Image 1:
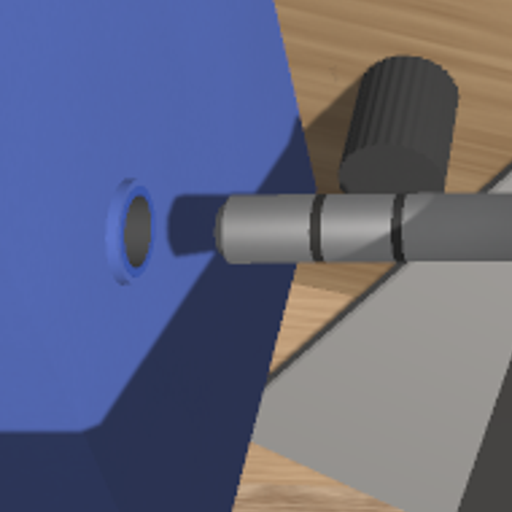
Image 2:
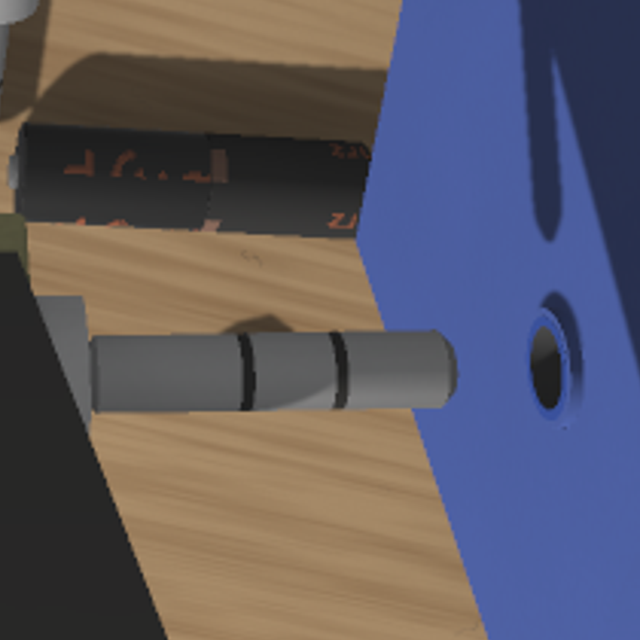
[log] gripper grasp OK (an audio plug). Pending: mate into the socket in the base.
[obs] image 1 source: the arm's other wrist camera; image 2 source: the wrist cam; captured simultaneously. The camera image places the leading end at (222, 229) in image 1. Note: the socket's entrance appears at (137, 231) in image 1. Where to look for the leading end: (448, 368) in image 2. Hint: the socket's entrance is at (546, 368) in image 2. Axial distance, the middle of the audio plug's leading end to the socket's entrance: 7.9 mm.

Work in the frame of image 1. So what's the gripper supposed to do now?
It's lined up and straight, so guide it straight in.
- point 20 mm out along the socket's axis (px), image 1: (350, 229)
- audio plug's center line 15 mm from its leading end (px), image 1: (381, 227)
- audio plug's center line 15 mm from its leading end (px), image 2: (266, 371)
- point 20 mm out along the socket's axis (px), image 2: (302, 372)
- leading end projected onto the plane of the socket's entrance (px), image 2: (545, 366)
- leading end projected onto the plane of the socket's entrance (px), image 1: (138, 230)
